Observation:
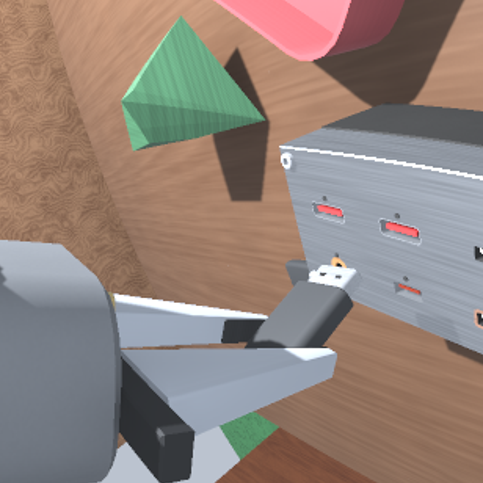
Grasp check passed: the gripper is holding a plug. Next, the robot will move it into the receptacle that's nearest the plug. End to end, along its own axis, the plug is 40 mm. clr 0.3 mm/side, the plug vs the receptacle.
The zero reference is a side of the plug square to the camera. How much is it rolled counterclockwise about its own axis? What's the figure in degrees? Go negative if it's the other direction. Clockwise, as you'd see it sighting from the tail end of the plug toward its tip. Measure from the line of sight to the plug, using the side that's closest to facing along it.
-35
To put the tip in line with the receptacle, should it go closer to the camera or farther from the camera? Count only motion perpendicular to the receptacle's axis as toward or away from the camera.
closer
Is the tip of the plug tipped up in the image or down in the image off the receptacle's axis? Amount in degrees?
up, 15 deg
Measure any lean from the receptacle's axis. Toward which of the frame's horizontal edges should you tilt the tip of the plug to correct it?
Toward the bottom edge
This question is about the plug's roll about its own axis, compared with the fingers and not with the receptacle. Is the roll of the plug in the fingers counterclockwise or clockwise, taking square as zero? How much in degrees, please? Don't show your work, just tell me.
counterclockwise, 8 deg
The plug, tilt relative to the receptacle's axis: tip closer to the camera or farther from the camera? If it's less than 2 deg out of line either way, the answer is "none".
closer
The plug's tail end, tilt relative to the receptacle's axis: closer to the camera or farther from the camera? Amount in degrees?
farther, 6 deg
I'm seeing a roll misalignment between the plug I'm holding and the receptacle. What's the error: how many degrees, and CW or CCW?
9° CCW
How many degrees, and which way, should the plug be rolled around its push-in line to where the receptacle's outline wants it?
9° clockwise.
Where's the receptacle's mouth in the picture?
(399, 231)
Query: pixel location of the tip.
(342, 272)
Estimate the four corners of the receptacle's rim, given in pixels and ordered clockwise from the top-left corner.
(379, 218), (418, 228), (420, 245), (381, 233)
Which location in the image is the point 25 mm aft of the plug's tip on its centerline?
(291, 334)
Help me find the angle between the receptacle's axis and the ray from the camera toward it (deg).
50 deg
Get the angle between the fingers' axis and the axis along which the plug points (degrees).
50 deg
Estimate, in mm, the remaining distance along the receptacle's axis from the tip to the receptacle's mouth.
25.6 mm
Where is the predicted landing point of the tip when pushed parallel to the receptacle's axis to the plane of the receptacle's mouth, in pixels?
(397, 236)
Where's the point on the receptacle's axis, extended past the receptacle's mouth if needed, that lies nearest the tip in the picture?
(344, 267)
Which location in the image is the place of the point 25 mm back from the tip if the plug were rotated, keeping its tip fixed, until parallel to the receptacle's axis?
(279, 315)
